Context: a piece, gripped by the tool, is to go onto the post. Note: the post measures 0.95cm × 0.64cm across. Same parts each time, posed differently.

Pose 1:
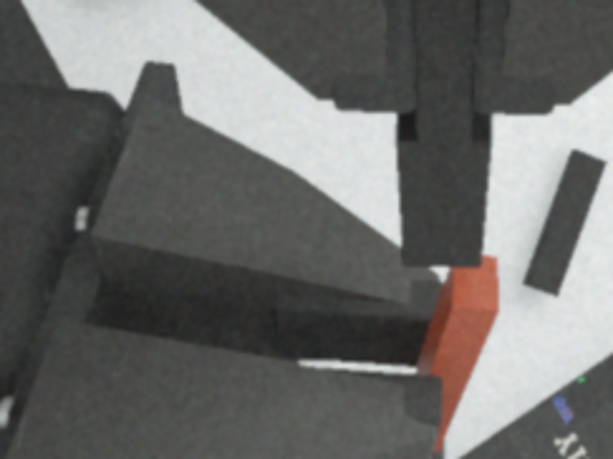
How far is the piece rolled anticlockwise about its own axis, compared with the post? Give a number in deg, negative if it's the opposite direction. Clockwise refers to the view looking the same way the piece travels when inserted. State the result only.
1

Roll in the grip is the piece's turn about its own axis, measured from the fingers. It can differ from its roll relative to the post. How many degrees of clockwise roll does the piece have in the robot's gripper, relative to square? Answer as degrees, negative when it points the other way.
0

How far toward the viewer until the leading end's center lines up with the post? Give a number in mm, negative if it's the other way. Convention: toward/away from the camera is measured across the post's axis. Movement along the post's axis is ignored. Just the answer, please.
4.1

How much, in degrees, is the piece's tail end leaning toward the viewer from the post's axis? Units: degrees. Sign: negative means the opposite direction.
6

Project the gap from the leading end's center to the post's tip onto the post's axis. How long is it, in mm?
3.6 mm

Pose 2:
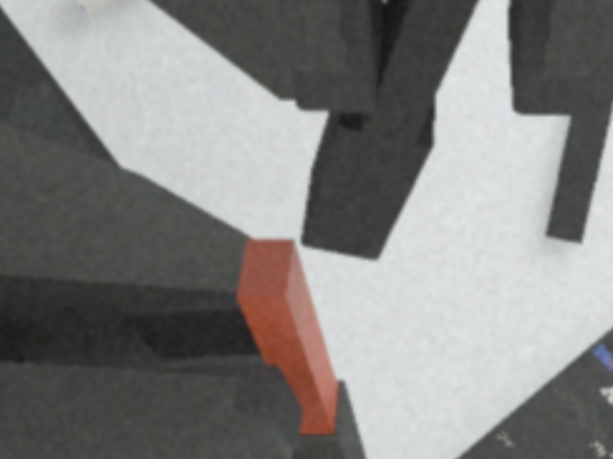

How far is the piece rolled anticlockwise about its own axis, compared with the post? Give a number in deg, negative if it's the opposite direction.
-1

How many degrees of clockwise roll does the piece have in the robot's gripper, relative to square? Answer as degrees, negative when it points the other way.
1

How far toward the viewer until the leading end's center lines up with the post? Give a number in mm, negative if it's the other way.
3.8

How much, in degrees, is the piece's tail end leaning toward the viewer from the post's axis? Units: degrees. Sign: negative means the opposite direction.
8

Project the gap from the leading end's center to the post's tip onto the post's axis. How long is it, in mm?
2.1 mm

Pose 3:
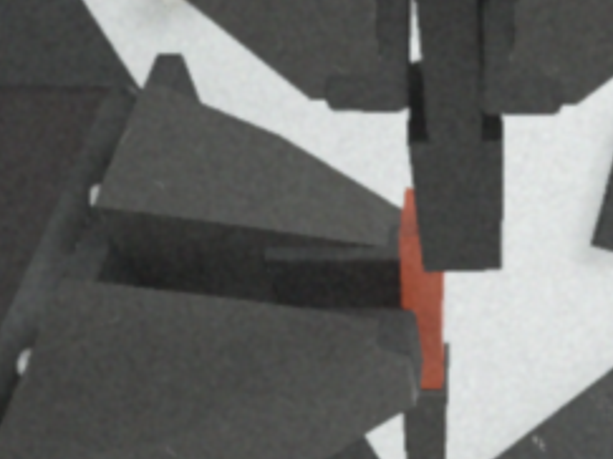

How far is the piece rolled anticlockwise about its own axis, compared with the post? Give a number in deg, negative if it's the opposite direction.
2

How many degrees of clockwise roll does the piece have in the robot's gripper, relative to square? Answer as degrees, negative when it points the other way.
0

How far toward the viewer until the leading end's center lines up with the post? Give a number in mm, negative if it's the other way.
-6.6

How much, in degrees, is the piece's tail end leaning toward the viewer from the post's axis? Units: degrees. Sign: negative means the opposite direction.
1

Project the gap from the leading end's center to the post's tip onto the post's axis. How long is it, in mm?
3.5 mm

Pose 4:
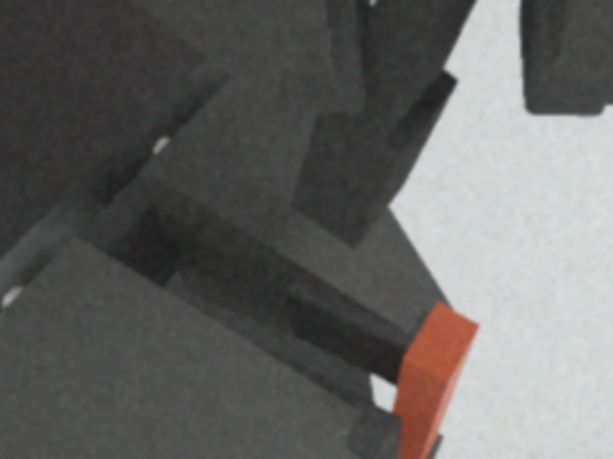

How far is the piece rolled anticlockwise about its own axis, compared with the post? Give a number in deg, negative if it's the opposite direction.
-2

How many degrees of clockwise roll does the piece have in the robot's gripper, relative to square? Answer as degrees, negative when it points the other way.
30

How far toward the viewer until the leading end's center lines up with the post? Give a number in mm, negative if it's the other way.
19.4

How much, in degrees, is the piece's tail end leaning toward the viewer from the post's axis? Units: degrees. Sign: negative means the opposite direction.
4

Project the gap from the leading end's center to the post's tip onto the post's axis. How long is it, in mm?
1.2 mm

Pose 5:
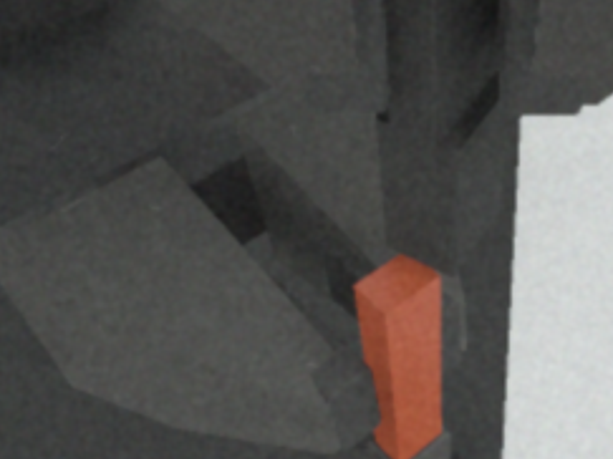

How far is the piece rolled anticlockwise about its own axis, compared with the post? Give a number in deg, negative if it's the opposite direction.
18

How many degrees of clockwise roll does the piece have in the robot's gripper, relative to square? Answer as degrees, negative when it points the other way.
29

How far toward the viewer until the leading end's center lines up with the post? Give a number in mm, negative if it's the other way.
7.7

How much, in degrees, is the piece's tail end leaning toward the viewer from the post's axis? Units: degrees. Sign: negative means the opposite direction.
4

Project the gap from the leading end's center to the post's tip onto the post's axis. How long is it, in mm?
1.7 mm

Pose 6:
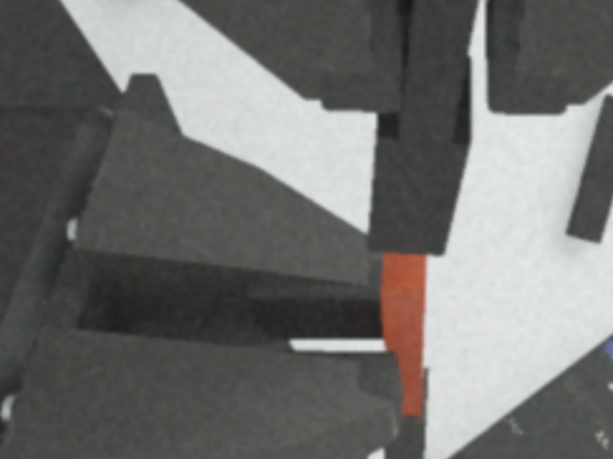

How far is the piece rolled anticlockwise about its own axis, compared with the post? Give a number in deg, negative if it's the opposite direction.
1

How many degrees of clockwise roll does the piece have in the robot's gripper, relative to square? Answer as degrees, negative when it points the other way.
0

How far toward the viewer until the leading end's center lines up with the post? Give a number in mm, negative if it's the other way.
2.0

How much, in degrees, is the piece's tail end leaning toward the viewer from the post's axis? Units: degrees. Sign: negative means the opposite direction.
3

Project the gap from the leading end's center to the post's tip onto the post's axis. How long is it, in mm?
9.6 mm

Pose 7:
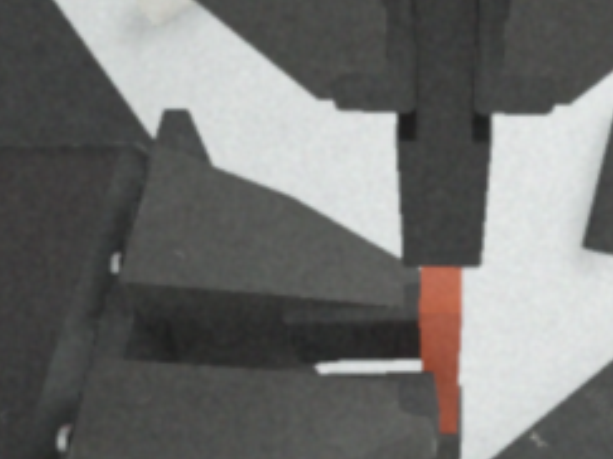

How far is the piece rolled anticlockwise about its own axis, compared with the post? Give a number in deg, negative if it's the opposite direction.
0

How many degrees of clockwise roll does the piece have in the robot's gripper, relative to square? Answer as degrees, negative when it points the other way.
0

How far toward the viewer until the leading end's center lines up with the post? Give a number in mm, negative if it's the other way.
0.0

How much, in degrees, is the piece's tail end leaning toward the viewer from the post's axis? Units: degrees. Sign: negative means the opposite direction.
0

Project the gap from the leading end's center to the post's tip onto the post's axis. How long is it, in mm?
14.8 mm
